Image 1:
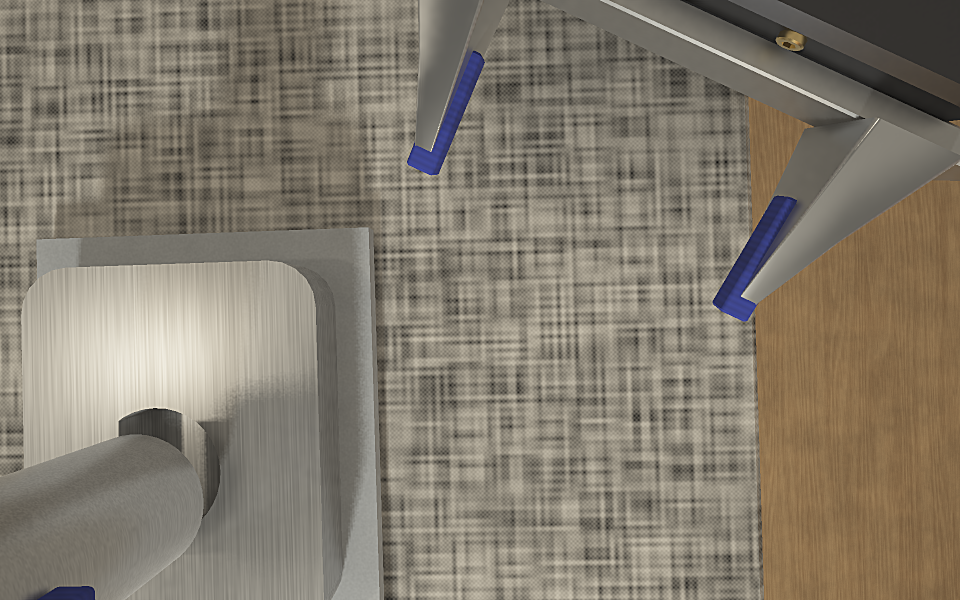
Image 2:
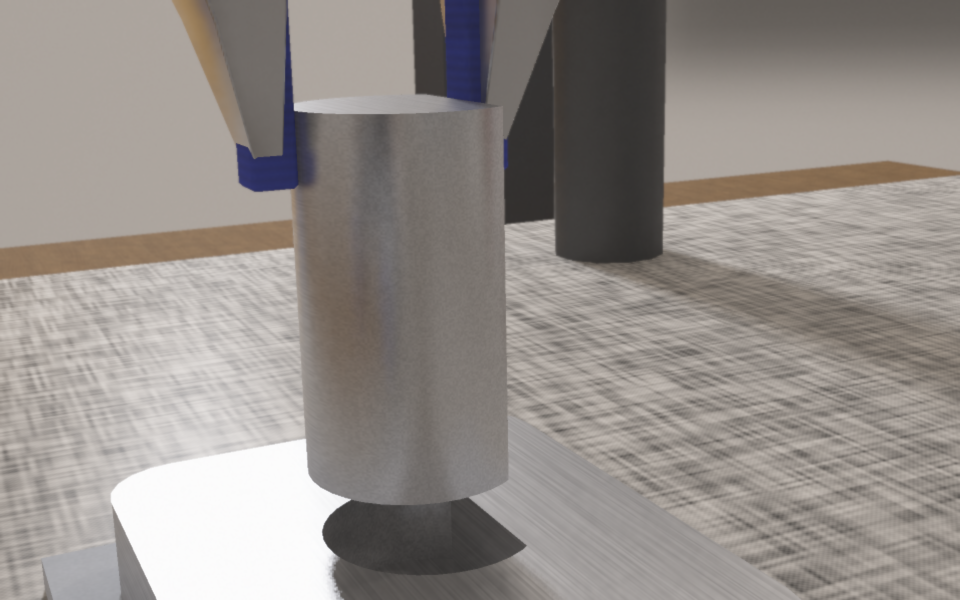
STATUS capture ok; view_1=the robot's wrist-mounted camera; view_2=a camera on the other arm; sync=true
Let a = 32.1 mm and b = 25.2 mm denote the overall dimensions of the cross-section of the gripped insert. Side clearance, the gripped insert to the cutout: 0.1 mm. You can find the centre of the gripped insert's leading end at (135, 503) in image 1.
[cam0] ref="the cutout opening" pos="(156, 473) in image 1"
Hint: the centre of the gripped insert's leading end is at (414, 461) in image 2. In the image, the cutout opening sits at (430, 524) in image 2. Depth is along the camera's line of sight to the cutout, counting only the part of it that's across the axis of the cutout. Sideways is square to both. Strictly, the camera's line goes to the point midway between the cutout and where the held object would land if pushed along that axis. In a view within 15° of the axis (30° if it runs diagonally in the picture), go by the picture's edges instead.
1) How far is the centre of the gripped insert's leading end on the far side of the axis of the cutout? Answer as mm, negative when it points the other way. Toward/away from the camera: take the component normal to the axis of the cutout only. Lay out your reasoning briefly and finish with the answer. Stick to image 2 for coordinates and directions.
Image 2: tip at (414, 461), cutout at (430, 524)
Image 1: tip at (135, 503), cutout at (156, 473)
Let g be the gap along the axis, d the offset away from image 2's camera, and s the offset to the right in image 2
s ≈ -2.1 mm
In image 2 it looks 9.4 mm out along the axis: 0.91 g + 0.42 d = 9.4
In image 1 it looks 4.2 mm across the axis (down is positive): 0.68 d - 0.73 s = 4.2
Solving: g = 8.5 mm, d = 3.9 mm
Final answer: 3.9

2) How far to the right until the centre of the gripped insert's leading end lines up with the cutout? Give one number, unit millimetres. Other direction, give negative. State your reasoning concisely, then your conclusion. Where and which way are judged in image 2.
Tip at (414, 461), cutout at (430, 524)
Gap along the axis ≈ 8.6 mm
Pushed straight in, it lands at (416, 514)
Its miss has a component of 13.7 px to the left
Scale that way ≈ 6.64 px/mm
Offset = 13.7 / 6.64 = 2.1 mm
Final answer: 2.1
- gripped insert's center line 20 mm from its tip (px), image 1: (69, 539)
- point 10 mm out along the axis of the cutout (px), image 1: (129, 486)
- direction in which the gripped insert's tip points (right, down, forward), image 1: [0.03, 0.01, 1.00]
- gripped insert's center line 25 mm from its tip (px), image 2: (408, 300)
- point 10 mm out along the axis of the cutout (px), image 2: (428, 461)
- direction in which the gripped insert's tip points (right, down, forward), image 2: [0.02, 0.97, 0.24]
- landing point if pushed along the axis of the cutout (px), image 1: (158, 491)
